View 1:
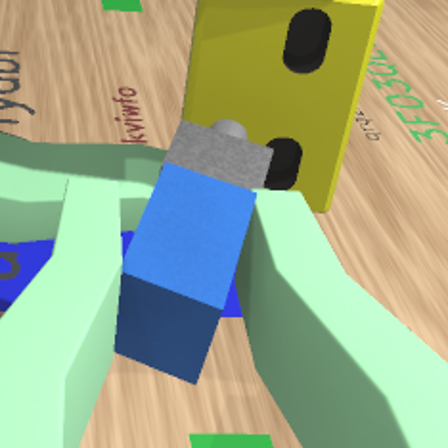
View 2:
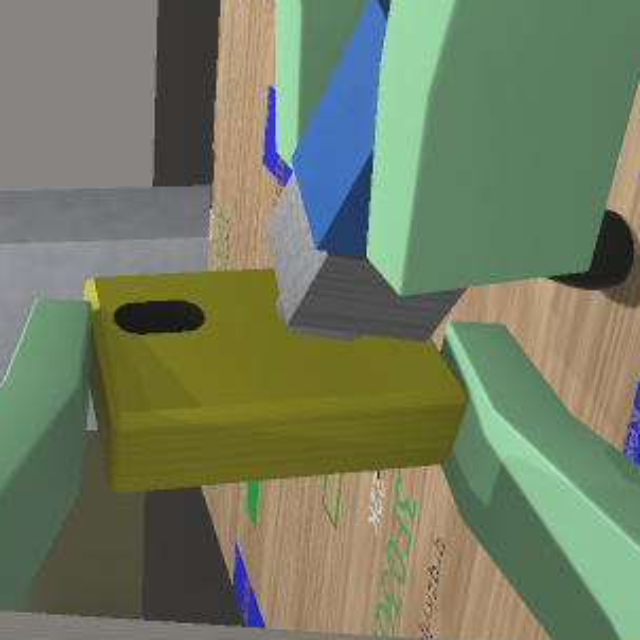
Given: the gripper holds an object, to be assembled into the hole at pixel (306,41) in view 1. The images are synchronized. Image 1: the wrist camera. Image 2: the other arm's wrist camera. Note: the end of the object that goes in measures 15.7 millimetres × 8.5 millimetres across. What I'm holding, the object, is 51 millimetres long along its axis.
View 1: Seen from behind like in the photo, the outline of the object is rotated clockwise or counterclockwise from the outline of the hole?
clockwise
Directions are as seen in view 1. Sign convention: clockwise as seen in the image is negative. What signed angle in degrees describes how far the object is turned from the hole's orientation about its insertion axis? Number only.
-5
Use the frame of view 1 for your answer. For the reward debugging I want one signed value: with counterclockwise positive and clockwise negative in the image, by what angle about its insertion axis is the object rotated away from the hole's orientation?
-5°
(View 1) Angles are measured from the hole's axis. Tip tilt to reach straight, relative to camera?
6° away from the camera.
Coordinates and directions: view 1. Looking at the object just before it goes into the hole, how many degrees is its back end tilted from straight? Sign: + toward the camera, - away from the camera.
-6°
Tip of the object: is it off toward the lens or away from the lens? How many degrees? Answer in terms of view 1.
Toward the lens, 6°
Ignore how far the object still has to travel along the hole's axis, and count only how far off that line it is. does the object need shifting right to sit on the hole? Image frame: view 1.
yes
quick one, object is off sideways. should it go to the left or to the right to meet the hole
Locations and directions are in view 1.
to the right
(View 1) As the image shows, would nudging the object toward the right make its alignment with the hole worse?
No
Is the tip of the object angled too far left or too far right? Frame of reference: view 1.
Too far right
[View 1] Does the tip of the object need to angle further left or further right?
Further left
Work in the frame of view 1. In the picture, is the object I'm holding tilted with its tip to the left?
No
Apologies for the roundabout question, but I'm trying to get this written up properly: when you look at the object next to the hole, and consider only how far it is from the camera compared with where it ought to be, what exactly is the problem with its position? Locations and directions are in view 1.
It's too far from the camera
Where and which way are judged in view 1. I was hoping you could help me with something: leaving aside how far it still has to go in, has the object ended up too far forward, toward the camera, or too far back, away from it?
back
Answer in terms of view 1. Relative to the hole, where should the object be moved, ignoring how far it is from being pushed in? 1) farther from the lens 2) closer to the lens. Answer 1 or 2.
2
